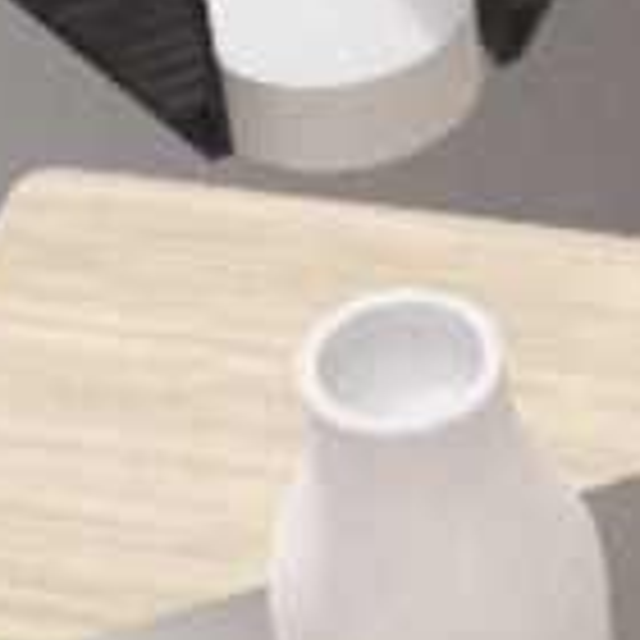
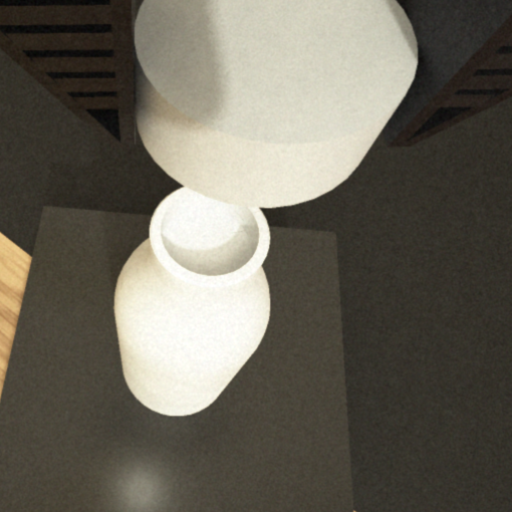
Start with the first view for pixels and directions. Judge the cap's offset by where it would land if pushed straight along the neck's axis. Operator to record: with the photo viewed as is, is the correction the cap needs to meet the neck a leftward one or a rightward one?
Rightward
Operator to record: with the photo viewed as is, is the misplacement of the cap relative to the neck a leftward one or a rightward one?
Leftward
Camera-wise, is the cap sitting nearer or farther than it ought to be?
farther
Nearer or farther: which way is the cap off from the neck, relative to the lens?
Farther
